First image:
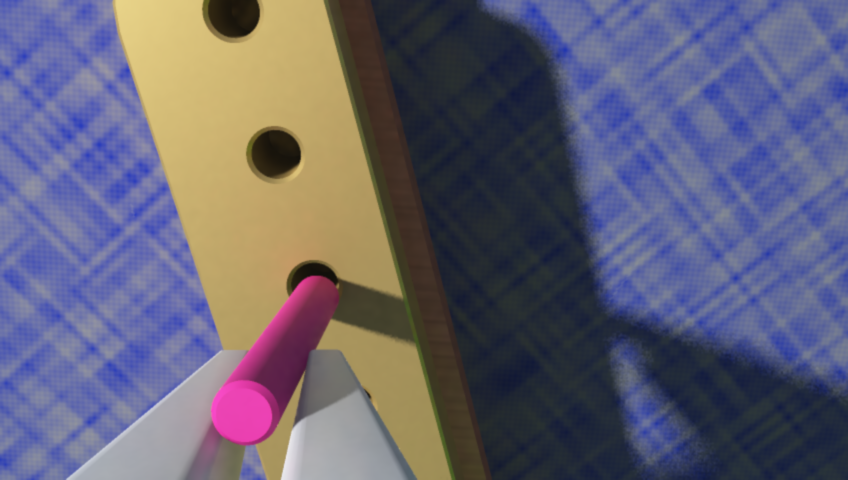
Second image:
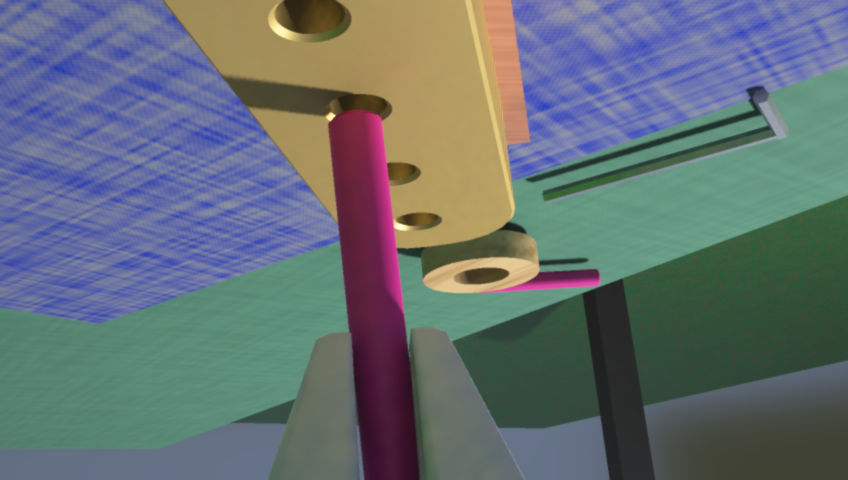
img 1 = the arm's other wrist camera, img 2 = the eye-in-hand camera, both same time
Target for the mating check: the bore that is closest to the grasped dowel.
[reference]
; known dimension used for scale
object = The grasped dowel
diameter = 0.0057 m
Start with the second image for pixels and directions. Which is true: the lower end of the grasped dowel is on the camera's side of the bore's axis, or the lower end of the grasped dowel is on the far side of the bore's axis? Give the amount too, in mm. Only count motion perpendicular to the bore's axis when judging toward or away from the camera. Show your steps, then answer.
The second image: tip at (354, 118), bore at (358, 110)
The first image: tip at (317, 296), bore at (314, 286)
Let g be the gap along the axis, d the offset away from the second image's camera, and s the offset to the right in the second image
s ≈ -0.5 mm
In the second image it looks 0.8 mm out along the axis: 0.88 g + 0.47 d = 0.8
In the first image it looks 1.1 mm out along the axis: 0.34 g - 0.89 d + 0.31 s = 1.1
Solving: g = 1.4 mm, d = -0.9 mm
Final answer: 0.9 mm to the camera's side
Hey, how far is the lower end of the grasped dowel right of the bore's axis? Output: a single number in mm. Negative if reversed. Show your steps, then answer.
Tip at (354, 118), bore at (358, 110)
Gap along the axis ≈ 1.3 mm
Pushed straight in, it lands at (353, 107)
Its miss has a component of 4.3 px left
Scale that way ≈ 9.36 px/mm
Offset = 4.3 / 9.36 = 0.5 mm
Final answer: -0.5
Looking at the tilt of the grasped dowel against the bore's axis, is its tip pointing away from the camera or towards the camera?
towards
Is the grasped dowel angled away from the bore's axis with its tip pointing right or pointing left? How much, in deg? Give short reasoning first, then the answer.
Tip at (354, 118)
30 mm back along its center line: (385, 403)
If it were straight, that would be at (371, 401)
The difference has a component of 13.7 px right
At about 10.35 px/mm, that's 13.7 / 10.35 = 1.3 mm
Its back end leans asin(1.3 / 30) = 2° that way, so its tip points left
Final answer: 2 degrees left
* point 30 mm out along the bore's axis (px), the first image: (284, 386)
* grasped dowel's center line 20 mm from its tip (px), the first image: (290, 340)
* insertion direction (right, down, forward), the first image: [-0.02, -0.28, 0.96]
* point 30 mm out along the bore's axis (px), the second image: (375, 388)
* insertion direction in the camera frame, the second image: [-0.08, -0.94, 0.33]
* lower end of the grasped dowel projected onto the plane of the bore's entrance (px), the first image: (318, 292)
